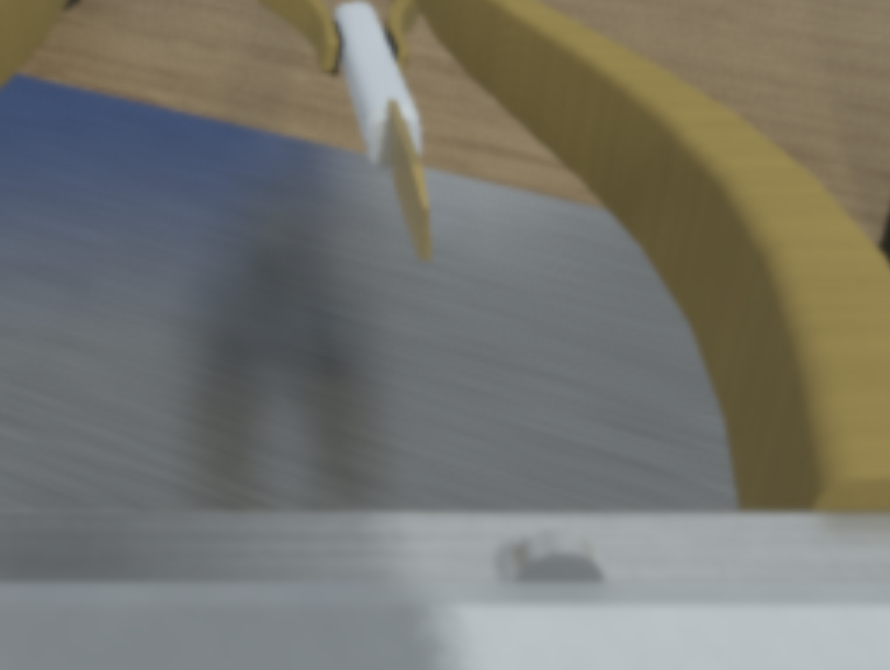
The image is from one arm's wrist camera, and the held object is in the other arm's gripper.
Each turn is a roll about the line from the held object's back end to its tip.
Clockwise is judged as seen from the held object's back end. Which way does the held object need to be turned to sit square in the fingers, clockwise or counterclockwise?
counterclockwise
